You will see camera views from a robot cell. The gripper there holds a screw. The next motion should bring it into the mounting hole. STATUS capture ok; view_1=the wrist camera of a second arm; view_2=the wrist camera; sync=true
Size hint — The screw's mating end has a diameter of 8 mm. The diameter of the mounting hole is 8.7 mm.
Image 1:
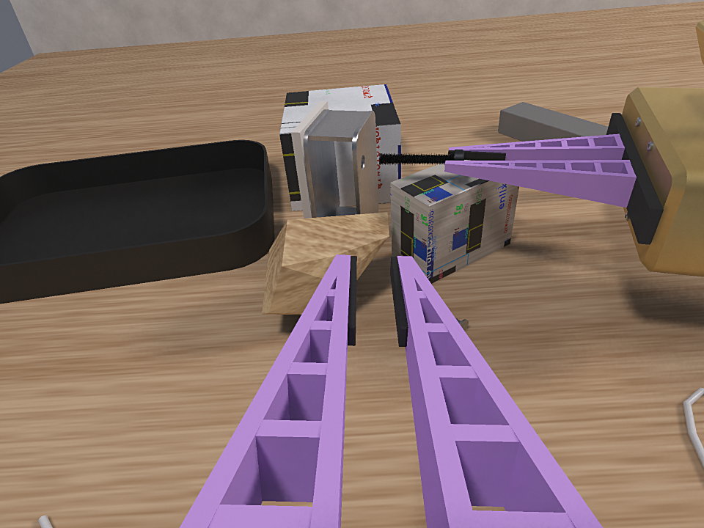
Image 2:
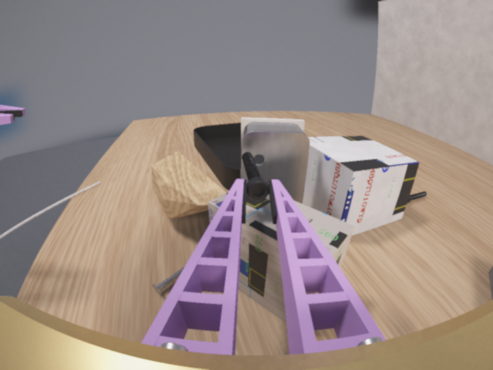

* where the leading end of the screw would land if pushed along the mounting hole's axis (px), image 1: x=358, y=157
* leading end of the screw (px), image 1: x=379, y=158
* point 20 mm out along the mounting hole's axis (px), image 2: x=259, y=169
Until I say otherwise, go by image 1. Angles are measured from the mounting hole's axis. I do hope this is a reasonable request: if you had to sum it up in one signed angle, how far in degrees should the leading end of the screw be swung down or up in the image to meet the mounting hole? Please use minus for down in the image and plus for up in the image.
+3°
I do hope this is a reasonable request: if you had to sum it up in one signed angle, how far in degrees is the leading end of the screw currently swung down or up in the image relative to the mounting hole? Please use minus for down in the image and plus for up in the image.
-3°
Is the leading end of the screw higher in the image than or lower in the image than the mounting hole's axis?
higher
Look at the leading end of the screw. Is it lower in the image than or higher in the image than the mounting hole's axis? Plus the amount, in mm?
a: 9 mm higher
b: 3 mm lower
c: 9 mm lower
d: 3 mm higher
d
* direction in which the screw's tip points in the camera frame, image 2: [-0.12, -0.46, 0.88]
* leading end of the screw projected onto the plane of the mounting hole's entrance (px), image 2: x=247, y=150
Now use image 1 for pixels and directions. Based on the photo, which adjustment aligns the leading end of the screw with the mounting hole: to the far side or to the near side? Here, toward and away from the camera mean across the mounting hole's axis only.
far side
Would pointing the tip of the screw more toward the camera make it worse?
Yes
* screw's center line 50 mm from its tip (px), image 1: x=458, y=159
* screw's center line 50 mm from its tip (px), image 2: x=257, y=188
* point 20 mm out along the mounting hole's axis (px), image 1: x=391, y=163
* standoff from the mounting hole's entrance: 14 mm
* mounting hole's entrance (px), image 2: x=259, y=159
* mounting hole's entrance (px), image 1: x=362, y=162
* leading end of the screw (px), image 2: x=247, y=156
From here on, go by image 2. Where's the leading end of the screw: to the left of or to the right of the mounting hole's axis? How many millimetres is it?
left, 9 mm
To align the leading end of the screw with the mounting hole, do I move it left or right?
right
